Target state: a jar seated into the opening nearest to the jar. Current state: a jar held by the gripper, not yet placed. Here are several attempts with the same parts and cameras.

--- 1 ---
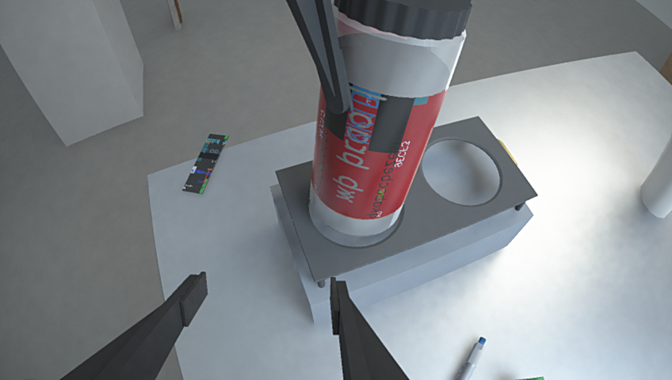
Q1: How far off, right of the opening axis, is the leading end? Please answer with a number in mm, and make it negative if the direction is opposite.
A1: -0.3

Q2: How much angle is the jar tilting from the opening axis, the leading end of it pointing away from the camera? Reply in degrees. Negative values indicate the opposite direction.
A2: -6.8

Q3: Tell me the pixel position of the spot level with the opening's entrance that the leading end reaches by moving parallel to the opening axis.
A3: [355, 203]

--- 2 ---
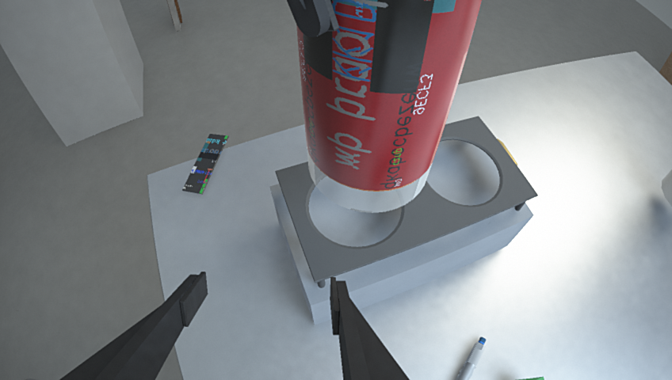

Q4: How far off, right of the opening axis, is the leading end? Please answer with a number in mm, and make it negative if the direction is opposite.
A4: 4.7

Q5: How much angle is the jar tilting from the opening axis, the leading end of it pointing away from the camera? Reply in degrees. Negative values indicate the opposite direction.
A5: 0.4

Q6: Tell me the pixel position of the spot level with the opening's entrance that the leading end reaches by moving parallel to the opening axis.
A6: [360, 223]

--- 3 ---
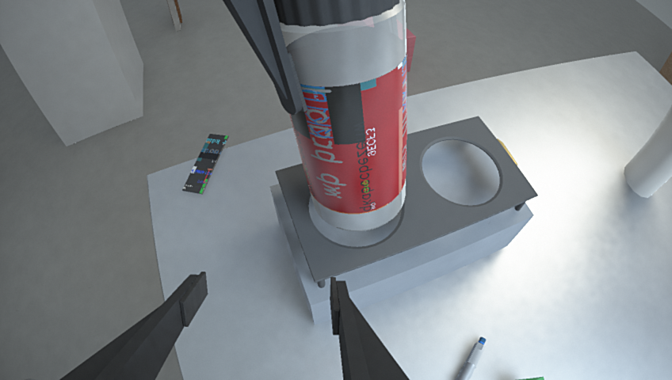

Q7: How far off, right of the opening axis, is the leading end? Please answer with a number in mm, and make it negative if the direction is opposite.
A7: 1.6

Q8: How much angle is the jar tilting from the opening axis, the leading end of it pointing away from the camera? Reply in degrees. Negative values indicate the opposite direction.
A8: -5.5

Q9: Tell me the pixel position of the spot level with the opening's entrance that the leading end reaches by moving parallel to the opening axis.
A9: [358, 201]

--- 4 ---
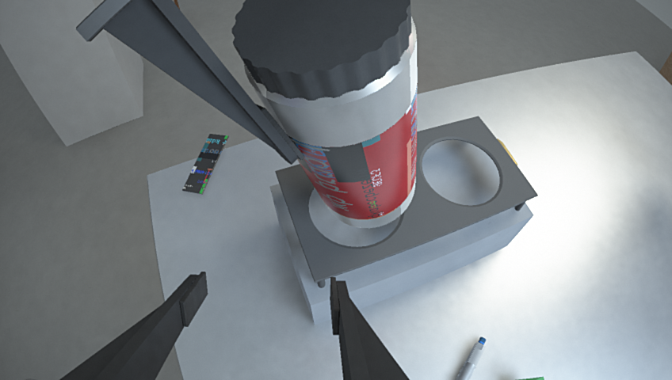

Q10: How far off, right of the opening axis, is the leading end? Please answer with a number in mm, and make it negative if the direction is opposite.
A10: 6.5

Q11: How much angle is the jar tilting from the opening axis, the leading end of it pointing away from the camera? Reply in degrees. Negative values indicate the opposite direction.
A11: 13.2

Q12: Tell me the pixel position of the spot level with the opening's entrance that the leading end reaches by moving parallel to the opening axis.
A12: [366, 197]

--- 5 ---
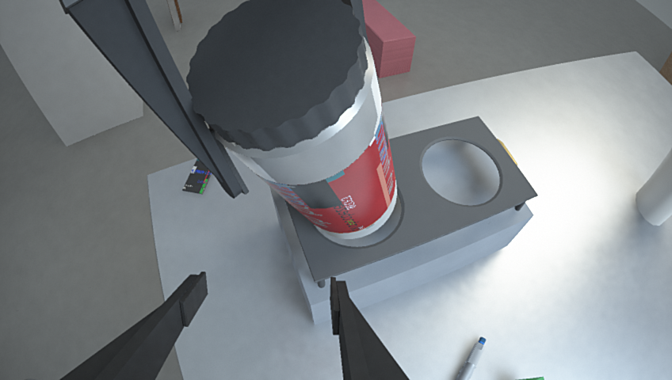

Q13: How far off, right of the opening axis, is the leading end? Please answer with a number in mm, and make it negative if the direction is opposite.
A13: -4.0

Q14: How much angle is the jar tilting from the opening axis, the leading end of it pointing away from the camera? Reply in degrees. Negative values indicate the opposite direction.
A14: 16.6

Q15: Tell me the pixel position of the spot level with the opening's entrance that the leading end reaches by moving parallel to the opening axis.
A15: [349, 202]

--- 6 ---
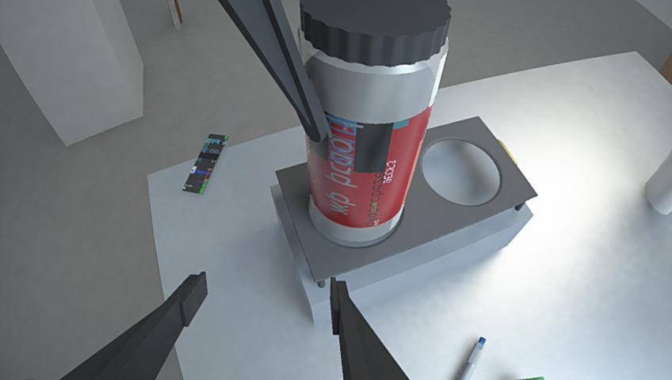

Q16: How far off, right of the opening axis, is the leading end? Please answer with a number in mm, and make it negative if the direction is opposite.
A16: 0.7

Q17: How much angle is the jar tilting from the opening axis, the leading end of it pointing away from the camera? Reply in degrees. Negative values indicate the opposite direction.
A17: 0.0

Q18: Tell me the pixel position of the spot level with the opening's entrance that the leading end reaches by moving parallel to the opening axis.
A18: [356, 204]

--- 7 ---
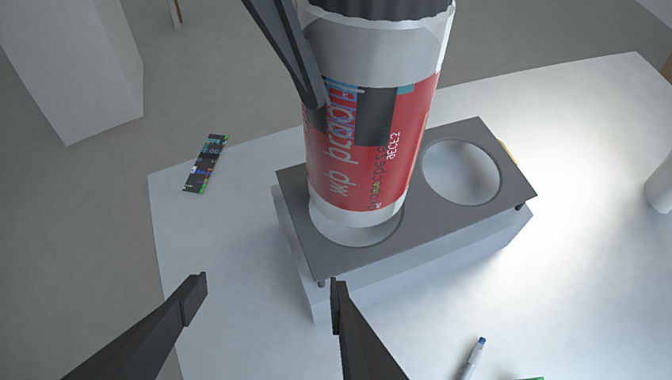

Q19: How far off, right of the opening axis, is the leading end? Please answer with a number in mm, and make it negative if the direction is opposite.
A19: 0.0

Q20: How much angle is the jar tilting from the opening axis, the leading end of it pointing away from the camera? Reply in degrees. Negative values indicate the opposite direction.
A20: 0.0

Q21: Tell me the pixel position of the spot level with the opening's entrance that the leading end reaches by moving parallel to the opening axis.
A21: [355, 203]

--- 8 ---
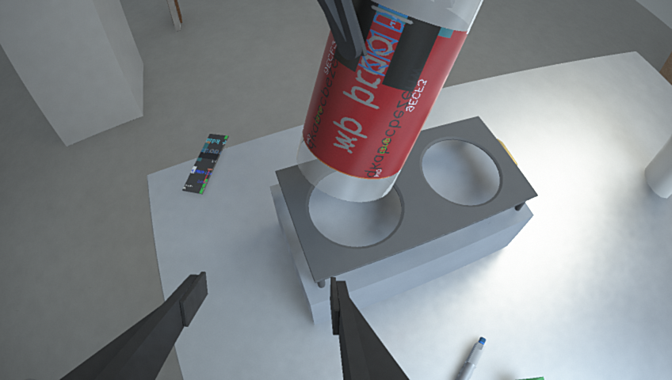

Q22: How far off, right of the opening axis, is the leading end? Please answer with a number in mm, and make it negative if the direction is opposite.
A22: -8.0

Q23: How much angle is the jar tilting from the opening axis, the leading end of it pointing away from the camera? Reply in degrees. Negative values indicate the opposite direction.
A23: -12.6

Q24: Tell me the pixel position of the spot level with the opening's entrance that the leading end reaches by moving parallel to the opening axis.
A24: [343, 198]
